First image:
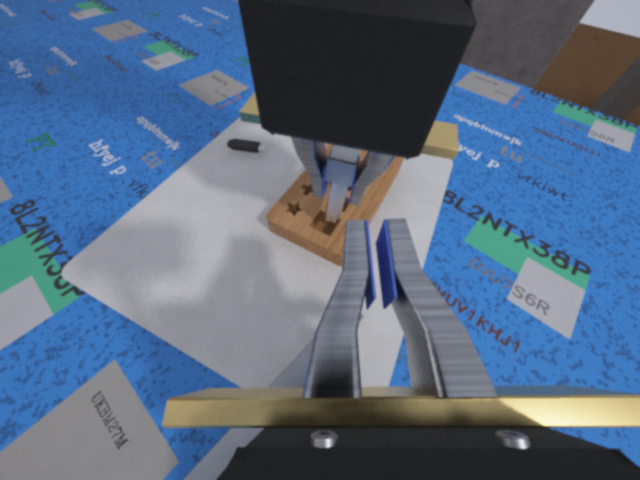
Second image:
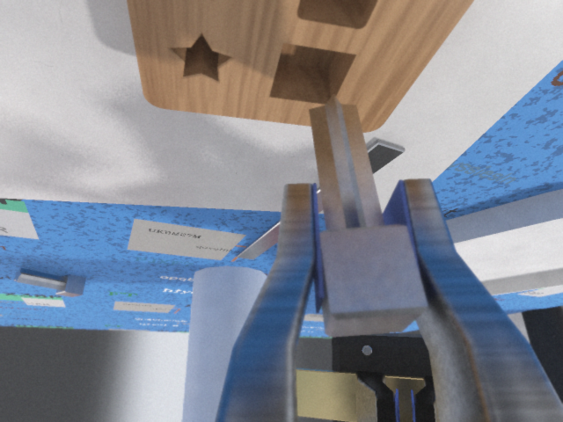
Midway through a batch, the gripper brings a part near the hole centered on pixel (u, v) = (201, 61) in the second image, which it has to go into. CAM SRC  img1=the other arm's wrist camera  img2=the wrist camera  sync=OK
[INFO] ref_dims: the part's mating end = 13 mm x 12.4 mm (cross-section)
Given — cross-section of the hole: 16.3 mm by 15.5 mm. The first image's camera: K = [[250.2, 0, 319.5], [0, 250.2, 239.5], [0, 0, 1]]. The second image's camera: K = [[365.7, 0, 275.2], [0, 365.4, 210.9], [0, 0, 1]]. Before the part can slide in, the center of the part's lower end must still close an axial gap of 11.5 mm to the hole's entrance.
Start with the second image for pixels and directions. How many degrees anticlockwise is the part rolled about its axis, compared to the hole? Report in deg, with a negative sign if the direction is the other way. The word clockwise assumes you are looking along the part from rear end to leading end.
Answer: 15
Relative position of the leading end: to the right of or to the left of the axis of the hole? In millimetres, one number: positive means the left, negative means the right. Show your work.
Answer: Leading end at (331, 112), hole at (201, 61)
Gap along the axis ≈ 11.5 mm
Pushed straight in, it lands at (328, 81)
Its miss has a component of 127.4 px to the right
Scale that way ≈ 3.56 px/mm
Offset = 127.4 / 3.56 = 35.8 mm
=> -35.8
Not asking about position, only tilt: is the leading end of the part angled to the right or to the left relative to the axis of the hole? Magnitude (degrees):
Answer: 3° left
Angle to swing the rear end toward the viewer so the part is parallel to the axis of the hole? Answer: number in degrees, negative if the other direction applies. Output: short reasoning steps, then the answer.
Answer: If it were straight, the part would be seen about 51° from end-on
It's seen about 46° from end-on
Its rear end leans 51 - 46 = 5° toward the viewer, so its leading end points away from the viewer
=> -5
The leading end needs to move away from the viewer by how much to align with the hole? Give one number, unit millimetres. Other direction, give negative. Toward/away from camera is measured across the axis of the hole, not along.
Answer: -7.1
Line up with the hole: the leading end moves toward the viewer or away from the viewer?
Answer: Toward
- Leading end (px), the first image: (331, 217)
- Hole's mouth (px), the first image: (293, 208)
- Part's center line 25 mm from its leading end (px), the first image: (336, 193)
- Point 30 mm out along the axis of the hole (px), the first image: (291, 182)
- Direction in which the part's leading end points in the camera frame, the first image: [-0.10, 0.60, 0.79]
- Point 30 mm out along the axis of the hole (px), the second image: (191, 154)
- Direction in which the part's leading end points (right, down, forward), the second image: [-0.06, -0.86, 0.50]
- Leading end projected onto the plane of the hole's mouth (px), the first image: (330, 225)
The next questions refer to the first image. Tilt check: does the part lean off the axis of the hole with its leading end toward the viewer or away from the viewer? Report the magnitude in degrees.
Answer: 4° toward
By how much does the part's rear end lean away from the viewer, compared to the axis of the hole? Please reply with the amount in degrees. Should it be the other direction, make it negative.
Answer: 4
